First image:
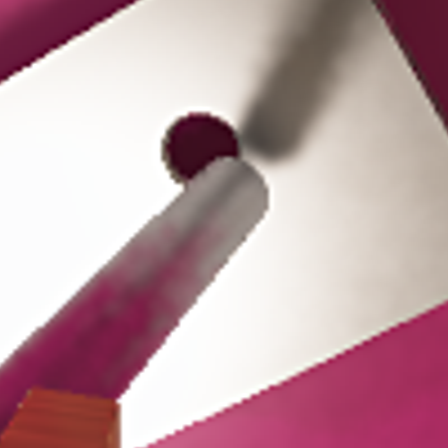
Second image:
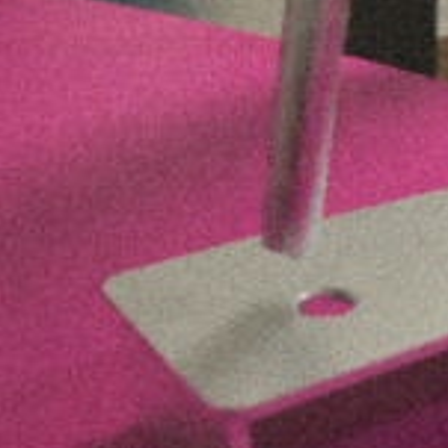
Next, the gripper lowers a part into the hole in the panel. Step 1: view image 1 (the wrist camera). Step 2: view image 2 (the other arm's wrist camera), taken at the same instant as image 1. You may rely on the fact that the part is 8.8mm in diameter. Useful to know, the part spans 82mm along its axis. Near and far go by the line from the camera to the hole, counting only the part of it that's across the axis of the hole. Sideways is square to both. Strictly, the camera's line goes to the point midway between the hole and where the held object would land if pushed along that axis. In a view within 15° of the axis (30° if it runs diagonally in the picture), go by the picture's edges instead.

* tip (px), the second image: x=288, y=250
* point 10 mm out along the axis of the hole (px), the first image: x=186, y=179
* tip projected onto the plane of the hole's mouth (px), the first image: x=244, y=169
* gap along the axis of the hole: 8 mm
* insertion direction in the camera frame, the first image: [0.01, -0.25, 0.97]
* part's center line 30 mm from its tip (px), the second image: x=310, y=52
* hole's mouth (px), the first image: x=201, y=153
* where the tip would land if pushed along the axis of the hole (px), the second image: x=292, y=298
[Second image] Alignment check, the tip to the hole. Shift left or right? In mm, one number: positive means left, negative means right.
-5
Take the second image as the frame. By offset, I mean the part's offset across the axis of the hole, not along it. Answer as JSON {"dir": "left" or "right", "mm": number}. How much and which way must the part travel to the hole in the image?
{"dir": "right", "mm": 5}
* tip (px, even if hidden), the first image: x=234, y=191
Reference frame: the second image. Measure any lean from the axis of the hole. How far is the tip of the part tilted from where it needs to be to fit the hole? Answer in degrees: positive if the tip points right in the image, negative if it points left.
-8°
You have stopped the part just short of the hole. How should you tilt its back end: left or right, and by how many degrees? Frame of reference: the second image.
Left, 8°
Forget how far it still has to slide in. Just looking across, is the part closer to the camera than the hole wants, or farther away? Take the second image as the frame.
farther away
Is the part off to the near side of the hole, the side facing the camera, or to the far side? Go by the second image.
far
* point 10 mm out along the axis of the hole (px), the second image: x=322, y=240
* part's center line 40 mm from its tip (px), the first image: x=96, y=345
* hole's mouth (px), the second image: x=325, y=302
